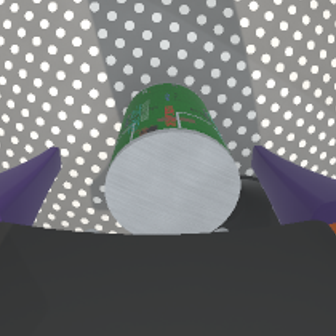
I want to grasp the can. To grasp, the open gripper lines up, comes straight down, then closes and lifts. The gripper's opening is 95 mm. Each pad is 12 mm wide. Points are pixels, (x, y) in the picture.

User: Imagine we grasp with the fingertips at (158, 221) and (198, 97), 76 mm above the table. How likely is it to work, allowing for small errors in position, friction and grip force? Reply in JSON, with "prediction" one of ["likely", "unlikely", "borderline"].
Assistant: {"prediction": "likely"}
